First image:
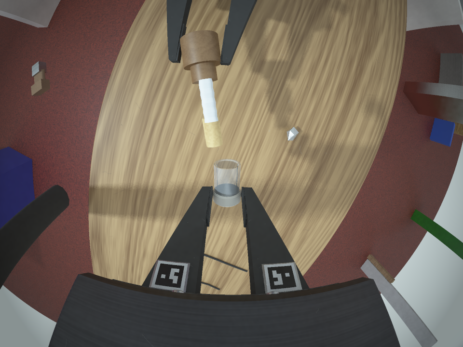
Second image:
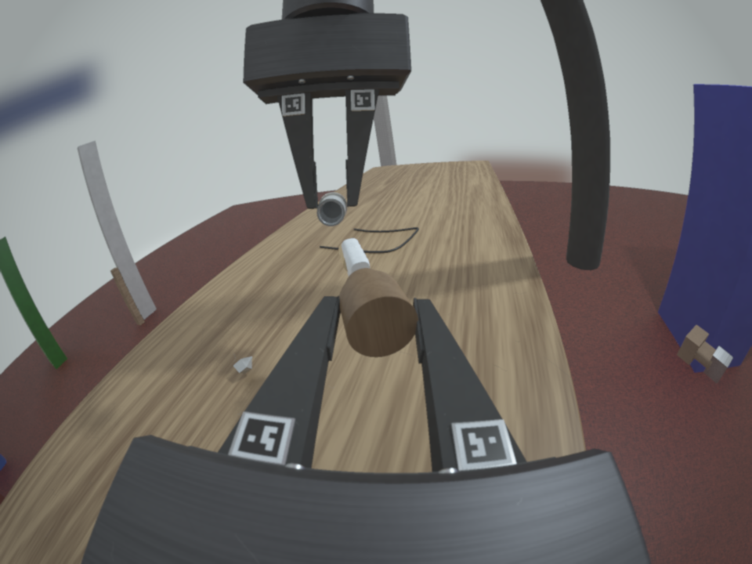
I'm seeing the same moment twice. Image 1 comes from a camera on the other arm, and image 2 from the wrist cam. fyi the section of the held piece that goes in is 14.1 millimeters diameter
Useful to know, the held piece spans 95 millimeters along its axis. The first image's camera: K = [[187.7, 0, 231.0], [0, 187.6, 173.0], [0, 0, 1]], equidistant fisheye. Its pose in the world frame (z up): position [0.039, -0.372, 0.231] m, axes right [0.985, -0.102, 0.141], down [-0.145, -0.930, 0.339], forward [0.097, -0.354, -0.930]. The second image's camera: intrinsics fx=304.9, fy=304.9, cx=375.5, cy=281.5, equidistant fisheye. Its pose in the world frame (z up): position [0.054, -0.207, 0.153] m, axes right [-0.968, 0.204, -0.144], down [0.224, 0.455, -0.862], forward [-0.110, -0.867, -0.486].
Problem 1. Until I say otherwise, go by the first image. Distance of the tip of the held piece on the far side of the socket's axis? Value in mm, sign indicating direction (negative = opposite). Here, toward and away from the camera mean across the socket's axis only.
26

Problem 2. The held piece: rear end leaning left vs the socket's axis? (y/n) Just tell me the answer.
Yes
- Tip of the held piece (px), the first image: (214, 145)
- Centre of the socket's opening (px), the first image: (227, 163)
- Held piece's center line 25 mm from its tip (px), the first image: (210, 116)
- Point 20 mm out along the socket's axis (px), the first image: (227, 137)
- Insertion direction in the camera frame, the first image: [-0.02, 0.89, 0.45]
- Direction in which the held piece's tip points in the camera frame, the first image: [0.13, 0.92, 0.36]
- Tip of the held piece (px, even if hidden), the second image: (348, 249)
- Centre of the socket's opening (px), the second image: (330, 212)
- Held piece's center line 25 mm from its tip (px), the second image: (354, 263)
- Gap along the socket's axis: 6 mm
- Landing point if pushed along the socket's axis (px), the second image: (348, 247)
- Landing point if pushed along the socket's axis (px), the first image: (214, 151)
